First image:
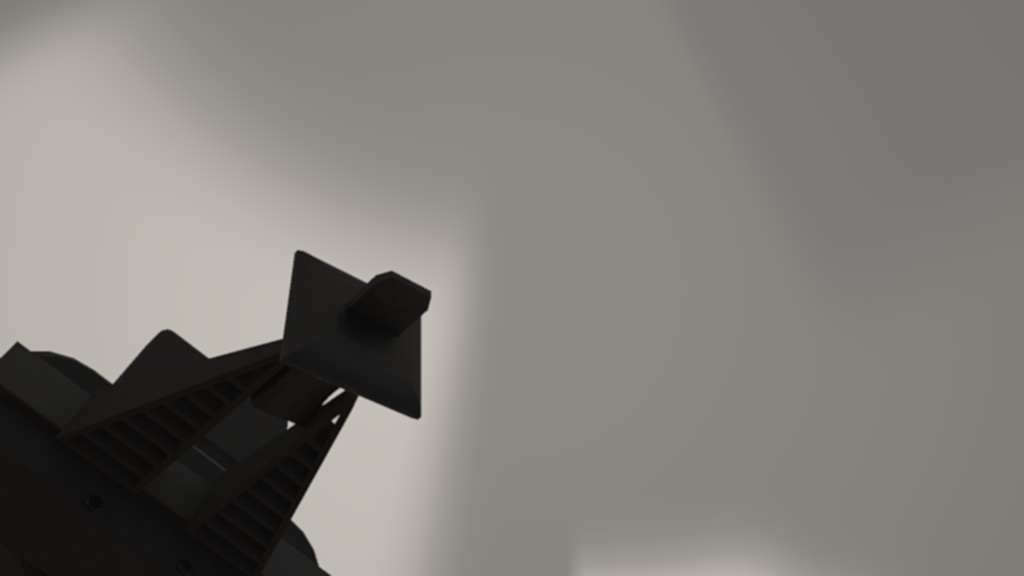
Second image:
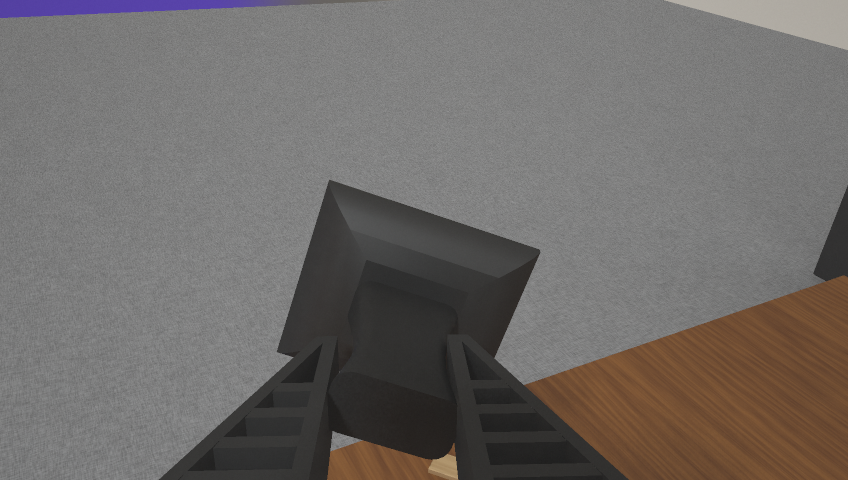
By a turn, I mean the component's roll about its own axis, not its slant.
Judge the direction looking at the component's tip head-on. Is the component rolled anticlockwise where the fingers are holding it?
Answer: yes
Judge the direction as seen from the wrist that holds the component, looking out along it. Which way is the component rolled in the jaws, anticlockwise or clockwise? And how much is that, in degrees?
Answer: clockwise, 19 degrees
